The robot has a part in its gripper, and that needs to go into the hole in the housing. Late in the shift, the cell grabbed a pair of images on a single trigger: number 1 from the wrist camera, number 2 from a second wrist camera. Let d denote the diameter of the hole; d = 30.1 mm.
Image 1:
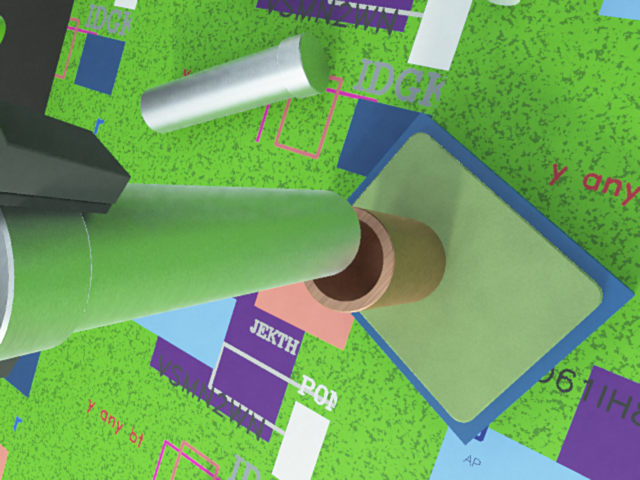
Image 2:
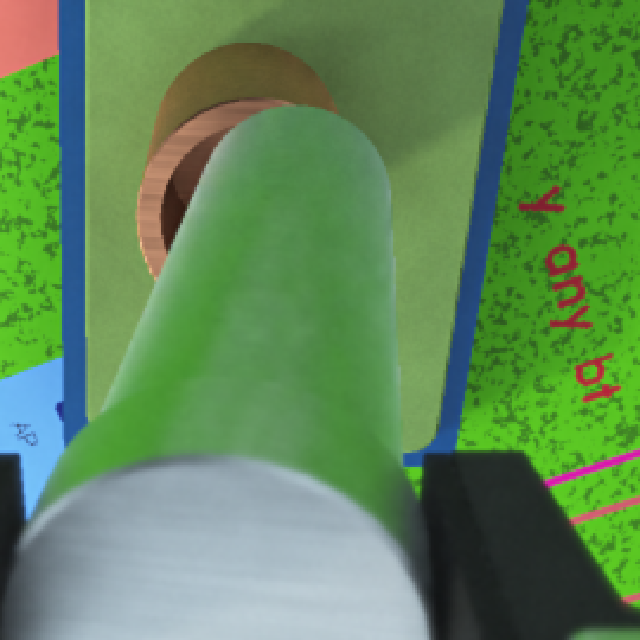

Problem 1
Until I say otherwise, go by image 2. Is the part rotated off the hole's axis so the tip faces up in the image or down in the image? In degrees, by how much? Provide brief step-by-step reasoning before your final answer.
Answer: Tip at [295, 201]
50 mm back along its center line: [273, 323]
If it were straight, that would be at [316, 309]
The difference has a component of 14.4 px down in the image
At about 8.31 px/mm, that's 14.4 / 8.31 = 1.7 mm
Its back end leans asin(1.7 / 50) = 2° that way, so its tip points up in the image
So: 2° up
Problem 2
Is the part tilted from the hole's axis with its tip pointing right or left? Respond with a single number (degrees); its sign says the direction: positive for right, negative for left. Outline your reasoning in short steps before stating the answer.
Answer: Tip at [295, 201]
50 mm back along its center line: [273, 323]
If it were straight, that would be at [316, 309]
The difference has a component of 43.1 px left
At about 8.58 px/mm, that's 43.1 / 8.58 = 5.0 mm
Its back end leans asin(5.0 / 50) = 6° that way, so its tip points right
So: 6
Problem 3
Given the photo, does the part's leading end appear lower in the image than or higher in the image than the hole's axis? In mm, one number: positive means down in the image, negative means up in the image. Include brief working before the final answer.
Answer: Tip at [295, 201], hole at [253, 221]
Gap along the axis ≈ 12.8 mm
Pushed straight in, it lands at [291, 181]
Its miss has a component of 39.7 px up in the image
Scale that way ≈ 6.33 px/mm
Offset = 39.7 / 6.33 = 6.3 mm
So: -6.3
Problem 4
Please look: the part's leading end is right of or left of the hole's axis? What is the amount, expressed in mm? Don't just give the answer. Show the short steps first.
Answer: Tip at [295, 201], hole at [253, 221]
Gap along the axis ≈ 12.8 mm
Pushed straight in, it lands at [291, 181]
Its miss has a component of 36.9 px right
Scale that way ≈ 6.24 px/mm
Offset = 36.9 / 6.24 = 5.9 mm
So: 5.9 mm right
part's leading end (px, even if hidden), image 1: [325, 232]
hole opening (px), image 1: [344, 258]
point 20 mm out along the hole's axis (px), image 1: [316, 258]
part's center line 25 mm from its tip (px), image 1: [282, 236]
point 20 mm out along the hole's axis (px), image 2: [256, 257]
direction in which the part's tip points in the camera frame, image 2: [0.10, -0.54, 0.84]
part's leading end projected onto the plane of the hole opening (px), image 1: [342, 234]
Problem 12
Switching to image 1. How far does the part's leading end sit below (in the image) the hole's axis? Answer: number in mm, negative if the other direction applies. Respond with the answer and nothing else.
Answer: -8.5
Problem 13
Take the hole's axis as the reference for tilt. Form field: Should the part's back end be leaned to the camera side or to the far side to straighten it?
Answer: The back end should be leaned 2° to the camera side.
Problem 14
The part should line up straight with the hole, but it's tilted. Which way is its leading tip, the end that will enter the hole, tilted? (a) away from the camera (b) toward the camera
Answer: b
